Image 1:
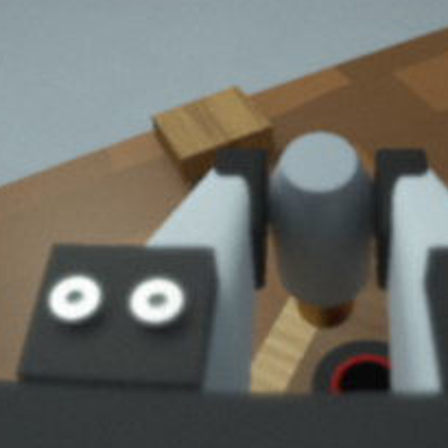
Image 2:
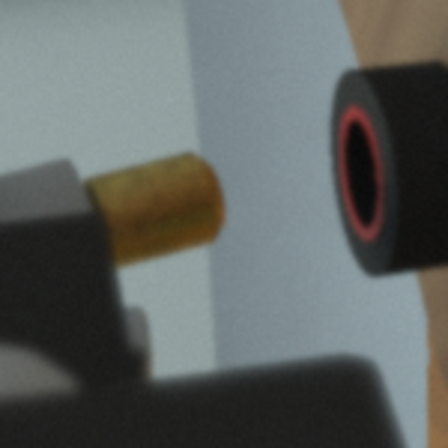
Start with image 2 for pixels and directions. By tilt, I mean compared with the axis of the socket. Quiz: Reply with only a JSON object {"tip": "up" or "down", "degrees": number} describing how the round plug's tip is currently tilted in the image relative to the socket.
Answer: {"tip": "up", "degrees": 8}
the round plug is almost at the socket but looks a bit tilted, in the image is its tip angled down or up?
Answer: its tip is angled up.
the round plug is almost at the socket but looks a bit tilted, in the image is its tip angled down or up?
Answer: its tip is angled up.
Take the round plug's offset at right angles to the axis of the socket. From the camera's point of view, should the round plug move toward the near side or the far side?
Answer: Toward the near side.
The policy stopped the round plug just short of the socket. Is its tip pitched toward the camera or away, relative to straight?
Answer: Its tip is pitched away from the camera.
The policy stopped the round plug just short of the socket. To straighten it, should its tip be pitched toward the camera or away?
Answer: Its tip should be pitched toward the camera.
